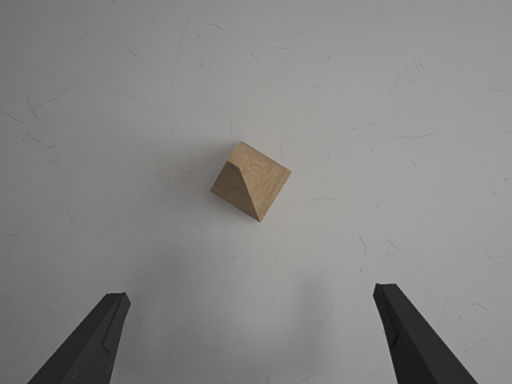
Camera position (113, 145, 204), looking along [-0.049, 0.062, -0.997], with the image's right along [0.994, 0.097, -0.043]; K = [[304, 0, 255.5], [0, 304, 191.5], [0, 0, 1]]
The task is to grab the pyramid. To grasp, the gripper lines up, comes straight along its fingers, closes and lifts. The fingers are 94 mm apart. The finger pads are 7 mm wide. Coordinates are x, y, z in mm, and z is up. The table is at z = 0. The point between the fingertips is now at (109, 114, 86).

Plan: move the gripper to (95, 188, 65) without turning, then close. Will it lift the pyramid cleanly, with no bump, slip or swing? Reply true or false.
true

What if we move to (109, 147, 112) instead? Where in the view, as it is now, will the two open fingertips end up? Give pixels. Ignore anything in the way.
(103, 210) and (411, 196)

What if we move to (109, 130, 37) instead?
(173, 242) and (345, 235)
